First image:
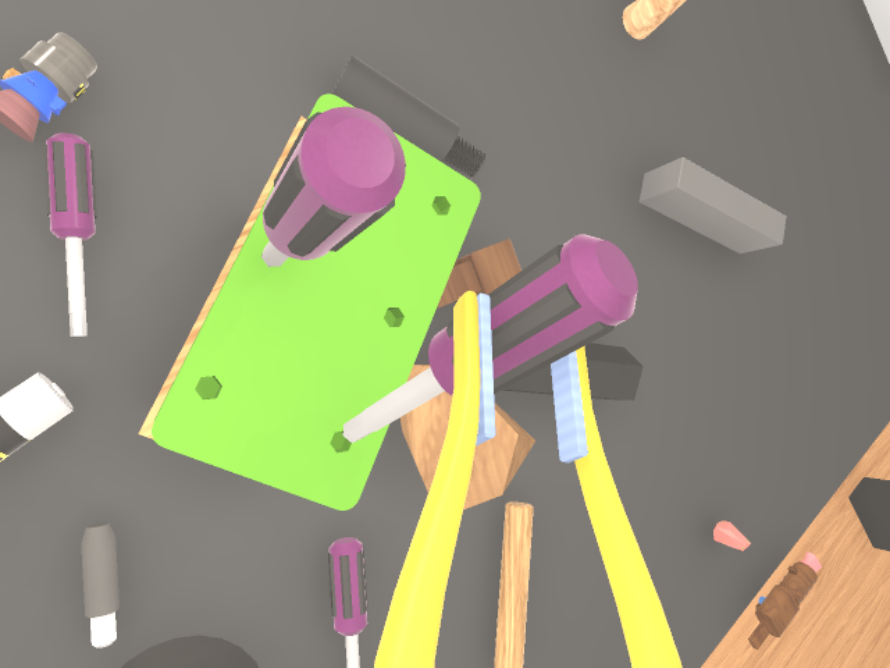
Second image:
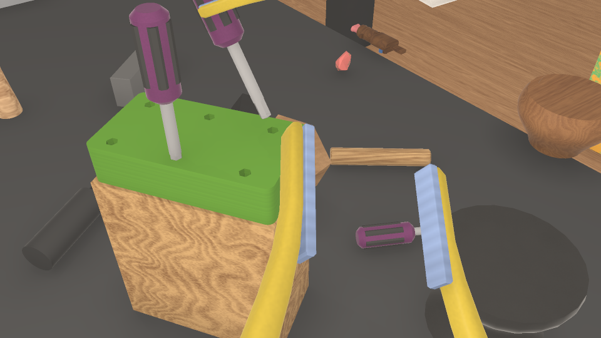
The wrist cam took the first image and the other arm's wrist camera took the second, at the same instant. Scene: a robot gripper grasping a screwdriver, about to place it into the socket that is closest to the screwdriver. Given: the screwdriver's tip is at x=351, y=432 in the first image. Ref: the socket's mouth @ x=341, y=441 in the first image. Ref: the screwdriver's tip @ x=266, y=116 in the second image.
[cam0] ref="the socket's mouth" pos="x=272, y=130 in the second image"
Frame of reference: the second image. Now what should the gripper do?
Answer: Tilt the screwdriver's rear end 22° right and 16° closer to the camera, pivoting on its tip. Roll it 13° clockwise, as seen from its rear end. Move the screwdriver 3.2 mm right. Then slide it straight in.
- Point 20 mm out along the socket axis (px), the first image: x=363, y=448
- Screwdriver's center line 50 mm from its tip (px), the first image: x=471, y=357
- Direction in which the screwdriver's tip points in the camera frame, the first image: [-0.61, 0.42, 0.67]
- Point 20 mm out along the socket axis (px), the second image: x=271, y=99
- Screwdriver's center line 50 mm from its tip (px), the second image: x=225, y=30
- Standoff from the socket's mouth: 9.1 mm
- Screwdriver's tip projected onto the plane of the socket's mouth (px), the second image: x=266, y=130
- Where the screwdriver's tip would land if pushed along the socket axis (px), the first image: x=342, y=429
